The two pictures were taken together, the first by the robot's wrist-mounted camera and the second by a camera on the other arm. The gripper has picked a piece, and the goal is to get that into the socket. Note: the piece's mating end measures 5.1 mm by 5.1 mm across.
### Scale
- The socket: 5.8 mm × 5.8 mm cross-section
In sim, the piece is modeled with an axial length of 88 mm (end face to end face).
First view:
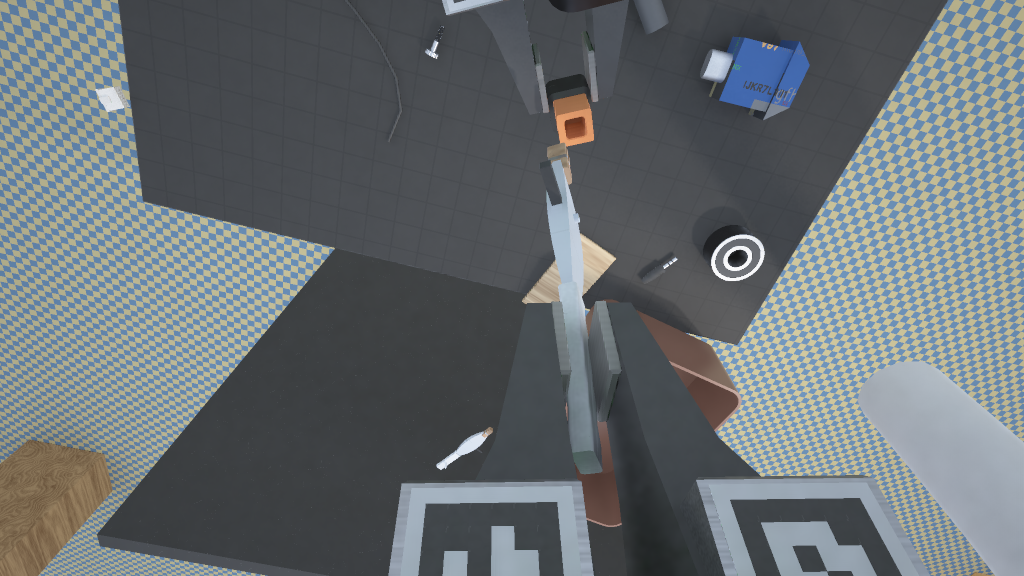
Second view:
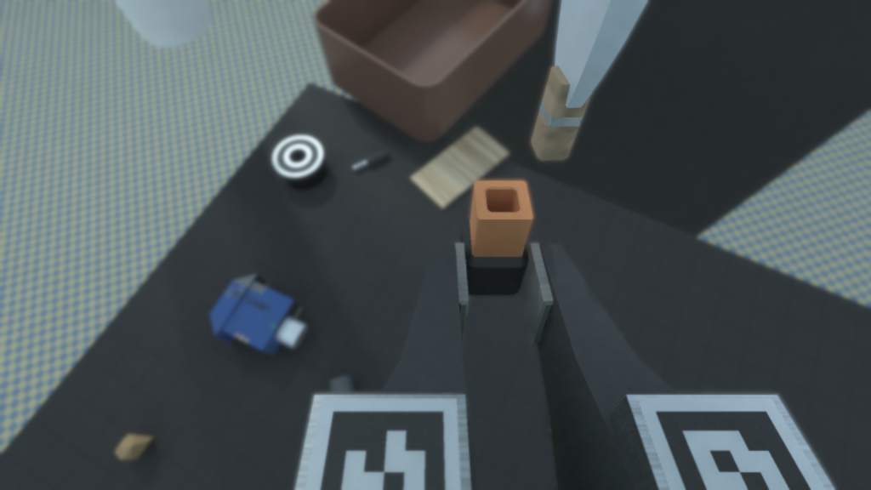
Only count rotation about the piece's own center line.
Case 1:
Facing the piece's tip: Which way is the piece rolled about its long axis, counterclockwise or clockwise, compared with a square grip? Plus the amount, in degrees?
clockwise, 19°

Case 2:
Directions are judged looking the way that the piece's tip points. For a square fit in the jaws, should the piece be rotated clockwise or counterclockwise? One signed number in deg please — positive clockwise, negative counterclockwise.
19

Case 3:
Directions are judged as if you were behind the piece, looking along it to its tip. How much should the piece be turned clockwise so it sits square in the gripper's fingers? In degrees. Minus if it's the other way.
19

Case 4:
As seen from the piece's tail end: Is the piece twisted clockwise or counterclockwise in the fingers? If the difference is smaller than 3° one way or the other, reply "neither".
counterclockwise
